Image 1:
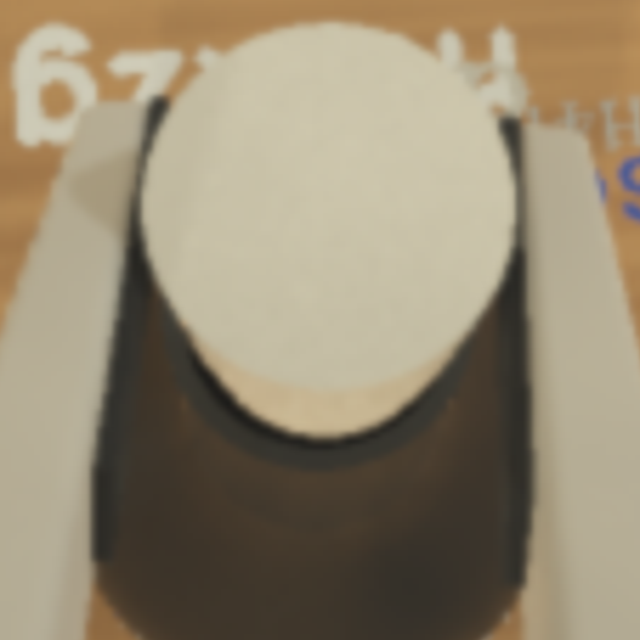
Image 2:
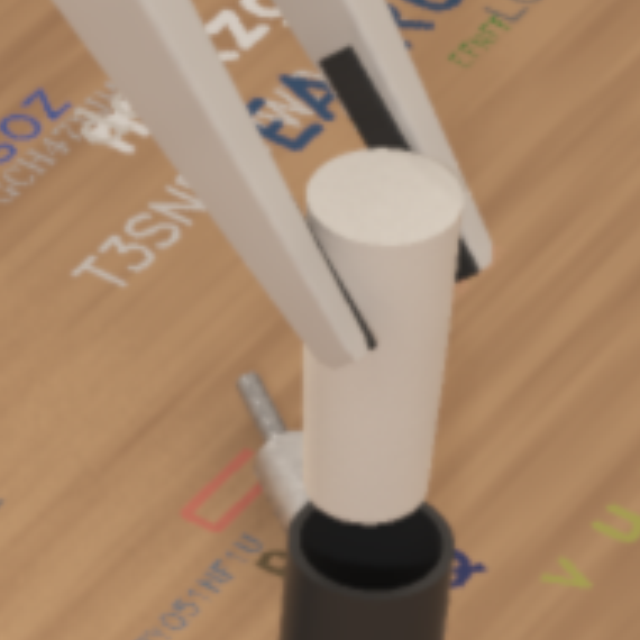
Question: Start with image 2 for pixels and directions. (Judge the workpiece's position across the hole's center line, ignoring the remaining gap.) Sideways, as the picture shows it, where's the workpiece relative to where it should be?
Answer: Too far left

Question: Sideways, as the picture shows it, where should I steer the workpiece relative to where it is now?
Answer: Further right
